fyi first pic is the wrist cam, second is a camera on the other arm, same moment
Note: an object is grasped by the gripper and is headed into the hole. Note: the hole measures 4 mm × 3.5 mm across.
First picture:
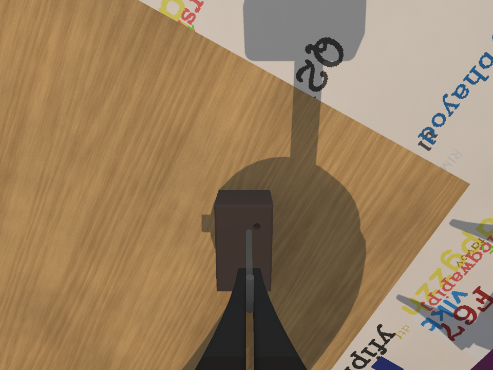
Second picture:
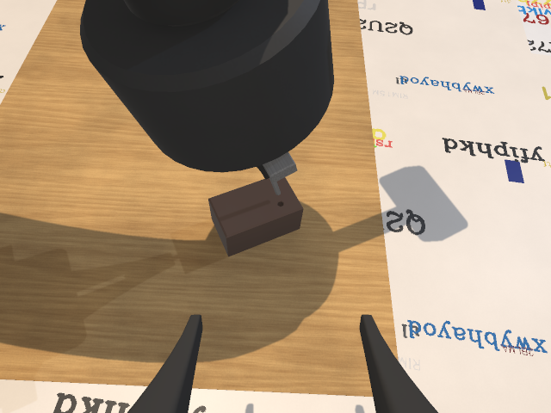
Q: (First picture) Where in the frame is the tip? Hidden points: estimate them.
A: (248, 231)
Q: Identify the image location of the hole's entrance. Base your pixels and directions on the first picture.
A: (256, 227)
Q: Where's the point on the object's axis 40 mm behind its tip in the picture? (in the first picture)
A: (249, 294)
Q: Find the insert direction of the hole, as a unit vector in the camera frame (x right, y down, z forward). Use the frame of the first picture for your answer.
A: [0.01, -0.29, 0.96]
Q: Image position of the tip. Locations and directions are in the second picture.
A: (278, 193)
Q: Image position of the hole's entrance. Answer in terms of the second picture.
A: (280, 203)
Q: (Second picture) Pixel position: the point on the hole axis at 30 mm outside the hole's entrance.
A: (283, 175)
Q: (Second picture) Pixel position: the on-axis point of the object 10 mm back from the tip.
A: (275, 185)
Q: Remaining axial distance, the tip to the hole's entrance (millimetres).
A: 5.8 mm
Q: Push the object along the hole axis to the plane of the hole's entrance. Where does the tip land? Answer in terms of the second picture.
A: (277, 198)
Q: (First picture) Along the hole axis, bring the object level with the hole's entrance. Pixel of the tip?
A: (248, 226)
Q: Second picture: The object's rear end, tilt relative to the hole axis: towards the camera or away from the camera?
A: Towards
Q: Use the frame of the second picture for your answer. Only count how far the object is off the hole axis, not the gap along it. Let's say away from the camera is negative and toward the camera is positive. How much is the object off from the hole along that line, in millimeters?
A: -3.8 mm
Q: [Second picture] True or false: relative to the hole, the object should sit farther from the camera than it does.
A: False
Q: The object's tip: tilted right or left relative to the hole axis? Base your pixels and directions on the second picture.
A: Right
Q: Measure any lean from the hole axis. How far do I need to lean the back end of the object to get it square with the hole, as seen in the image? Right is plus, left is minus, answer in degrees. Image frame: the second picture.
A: 12.3°
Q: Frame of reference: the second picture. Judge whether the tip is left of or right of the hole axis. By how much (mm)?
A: Left, 2.0 mm
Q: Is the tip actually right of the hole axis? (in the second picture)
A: No
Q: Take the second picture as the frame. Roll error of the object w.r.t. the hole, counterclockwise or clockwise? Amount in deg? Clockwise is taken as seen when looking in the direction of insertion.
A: Hard to tell from this view: probably between 27.0 degrees clockwise and 12.0 degrees counterclockwise. A closer look or another angle would help.
